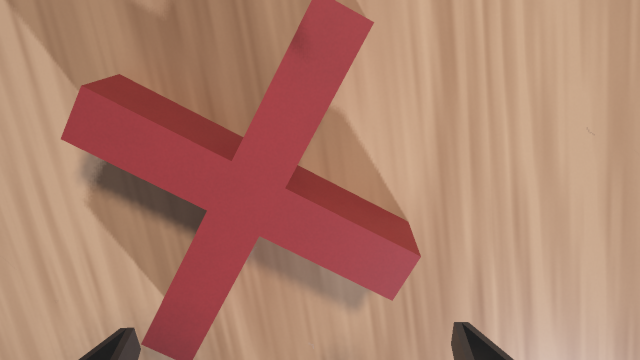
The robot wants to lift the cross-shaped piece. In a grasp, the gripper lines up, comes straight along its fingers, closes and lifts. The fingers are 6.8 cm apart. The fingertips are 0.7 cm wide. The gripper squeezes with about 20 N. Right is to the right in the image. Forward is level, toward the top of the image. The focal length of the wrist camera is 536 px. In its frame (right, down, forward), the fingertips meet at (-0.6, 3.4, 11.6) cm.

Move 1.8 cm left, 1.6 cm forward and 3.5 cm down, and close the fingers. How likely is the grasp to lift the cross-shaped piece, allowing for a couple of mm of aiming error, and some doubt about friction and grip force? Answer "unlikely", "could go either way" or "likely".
unlikely

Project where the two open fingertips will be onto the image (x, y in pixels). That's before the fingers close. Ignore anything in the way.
(109, 210) and (360, 204)

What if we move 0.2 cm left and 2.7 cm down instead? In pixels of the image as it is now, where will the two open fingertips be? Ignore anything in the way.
(163, 279) and (421, 274)

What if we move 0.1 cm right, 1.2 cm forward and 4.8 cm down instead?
(194, 207) and (424, 201)
